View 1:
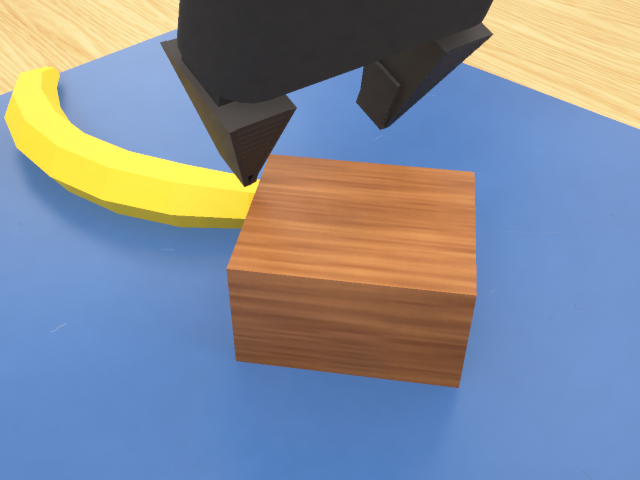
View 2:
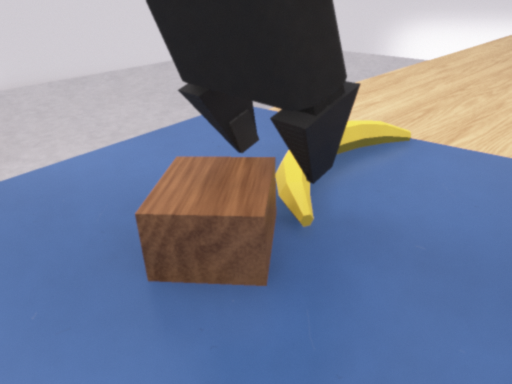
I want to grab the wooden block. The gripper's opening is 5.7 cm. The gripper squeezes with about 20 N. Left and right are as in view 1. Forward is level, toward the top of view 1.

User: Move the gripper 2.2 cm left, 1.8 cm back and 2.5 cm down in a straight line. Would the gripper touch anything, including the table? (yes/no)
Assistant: yes
